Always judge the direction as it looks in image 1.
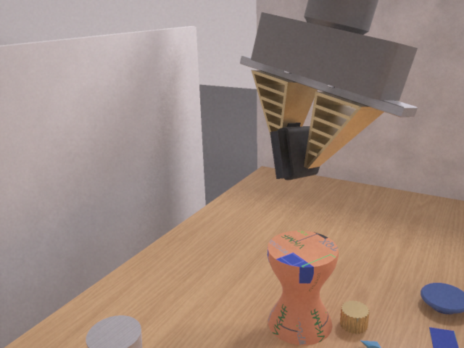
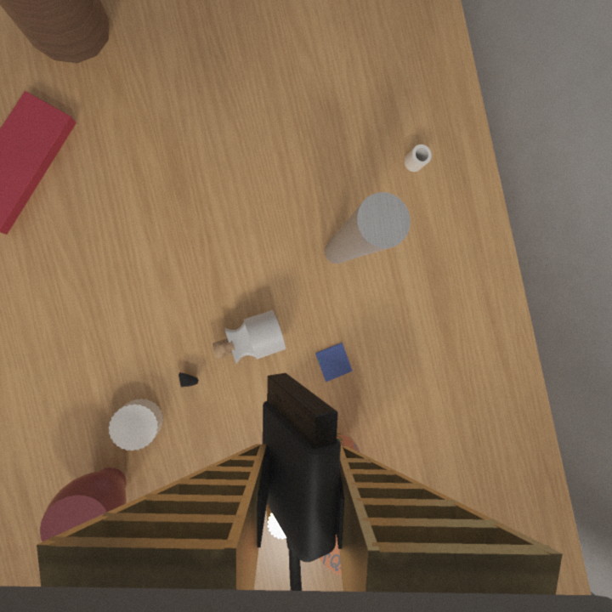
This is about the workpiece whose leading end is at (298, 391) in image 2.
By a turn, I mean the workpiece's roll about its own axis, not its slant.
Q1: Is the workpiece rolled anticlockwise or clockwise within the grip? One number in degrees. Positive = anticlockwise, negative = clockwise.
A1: 28
